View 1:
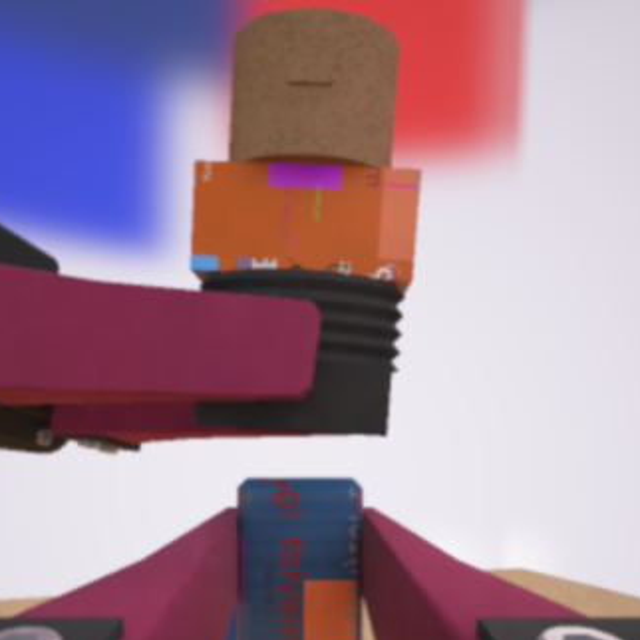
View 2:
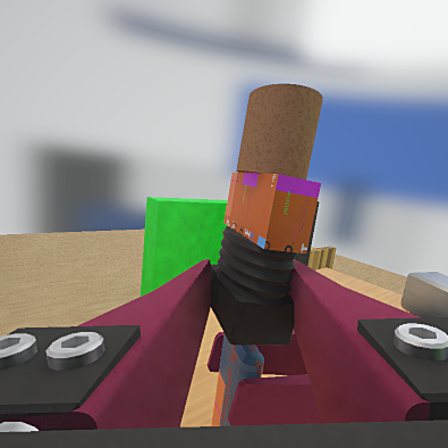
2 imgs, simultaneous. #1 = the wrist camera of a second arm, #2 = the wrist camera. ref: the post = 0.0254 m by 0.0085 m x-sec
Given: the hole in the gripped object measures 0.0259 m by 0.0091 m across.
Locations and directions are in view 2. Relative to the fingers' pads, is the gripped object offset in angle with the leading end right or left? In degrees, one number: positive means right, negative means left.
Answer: -12

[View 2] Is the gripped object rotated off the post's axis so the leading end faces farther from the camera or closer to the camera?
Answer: closer

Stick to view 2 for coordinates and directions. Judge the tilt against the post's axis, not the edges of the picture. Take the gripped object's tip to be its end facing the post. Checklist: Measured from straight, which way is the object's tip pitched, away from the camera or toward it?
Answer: The tip is pitched 5° toward the camera.

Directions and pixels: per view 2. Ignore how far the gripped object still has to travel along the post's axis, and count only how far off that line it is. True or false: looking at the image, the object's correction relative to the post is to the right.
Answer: True

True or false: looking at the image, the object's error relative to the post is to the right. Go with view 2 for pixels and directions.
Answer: False

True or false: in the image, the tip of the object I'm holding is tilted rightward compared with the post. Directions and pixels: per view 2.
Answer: False

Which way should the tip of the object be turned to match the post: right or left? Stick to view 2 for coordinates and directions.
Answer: Right

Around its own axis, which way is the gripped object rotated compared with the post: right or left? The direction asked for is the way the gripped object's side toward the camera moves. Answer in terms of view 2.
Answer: left

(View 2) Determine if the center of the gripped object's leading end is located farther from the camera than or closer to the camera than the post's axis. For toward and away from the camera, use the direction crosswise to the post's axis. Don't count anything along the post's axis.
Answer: closer

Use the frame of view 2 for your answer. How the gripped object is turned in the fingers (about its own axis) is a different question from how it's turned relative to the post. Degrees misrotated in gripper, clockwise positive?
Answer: -19°

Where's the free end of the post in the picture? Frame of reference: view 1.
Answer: (300,477)

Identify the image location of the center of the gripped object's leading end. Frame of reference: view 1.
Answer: (293,430)

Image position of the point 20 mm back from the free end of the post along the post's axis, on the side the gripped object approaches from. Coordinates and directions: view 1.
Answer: (300,377)

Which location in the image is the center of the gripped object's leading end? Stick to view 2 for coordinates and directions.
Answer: (242,317)

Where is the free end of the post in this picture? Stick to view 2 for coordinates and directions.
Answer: (243,338)

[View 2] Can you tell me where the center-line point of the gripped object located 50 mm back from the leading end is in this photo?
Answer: (269,173)

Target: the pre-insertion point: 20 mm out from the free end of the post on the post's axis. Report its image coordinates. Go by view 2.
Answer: (252,287)

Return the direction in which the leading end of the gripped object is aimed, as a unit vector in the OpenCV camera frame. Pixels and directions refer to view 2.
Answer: [-0.18, 0.97, 0.15]

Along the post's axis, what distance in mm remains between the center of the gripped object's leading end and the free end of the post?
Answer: 9 mm

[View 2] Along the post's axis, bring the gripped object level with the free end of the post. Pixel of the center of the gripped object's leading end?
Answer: (239,341)

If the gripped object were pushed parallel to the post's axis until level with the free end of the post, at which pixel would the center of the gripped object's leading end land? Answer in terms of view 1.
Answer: (293,477)

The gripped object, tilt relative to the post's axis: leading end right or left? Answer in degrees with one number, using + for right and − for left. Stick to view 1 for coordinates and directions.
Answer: -4

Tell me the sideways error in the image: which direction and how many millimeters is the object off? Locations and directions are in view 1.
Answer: Left, 1 mm

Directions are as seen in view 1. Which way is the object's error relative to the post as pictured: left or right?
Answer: Left
